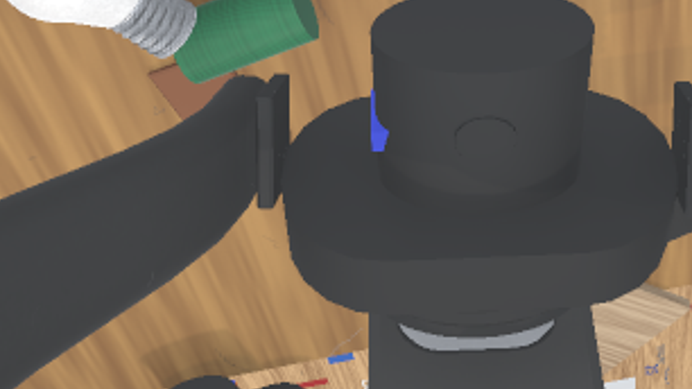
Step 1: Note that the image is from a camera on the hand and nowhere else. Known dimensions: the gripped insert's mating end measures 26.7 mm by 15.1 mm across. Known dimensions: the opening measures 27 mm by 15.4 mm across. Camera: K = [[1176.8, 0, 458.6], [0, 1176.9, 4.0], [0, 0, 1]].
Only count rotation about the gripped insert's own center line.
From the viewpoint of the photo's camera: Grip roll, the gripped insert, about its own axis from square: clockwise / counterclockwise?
Counterclockwise
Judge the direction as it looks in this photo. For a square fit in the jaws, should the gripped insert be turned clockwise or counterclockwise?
Clockwise
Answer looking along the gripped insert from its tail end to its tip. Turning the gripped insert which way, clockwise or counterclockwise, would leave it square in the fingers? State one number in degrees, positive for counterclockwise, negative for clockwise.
-5
